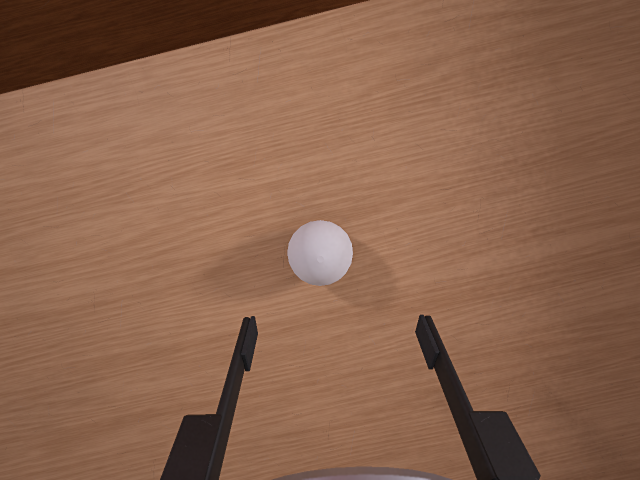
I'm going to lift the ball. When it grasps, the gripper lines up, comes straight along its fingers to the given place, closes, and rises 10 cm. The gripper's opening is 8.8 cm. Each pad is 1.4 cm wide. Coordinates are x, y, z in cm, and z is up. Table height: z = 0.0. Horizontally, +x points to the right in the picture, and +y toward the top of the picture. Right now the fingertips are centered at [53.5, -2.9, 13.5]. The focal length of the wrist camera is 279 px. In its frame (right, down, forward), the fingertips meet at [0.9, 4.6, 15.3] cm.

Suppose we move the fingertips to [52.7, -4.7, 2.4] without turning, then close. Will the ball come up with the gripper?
No
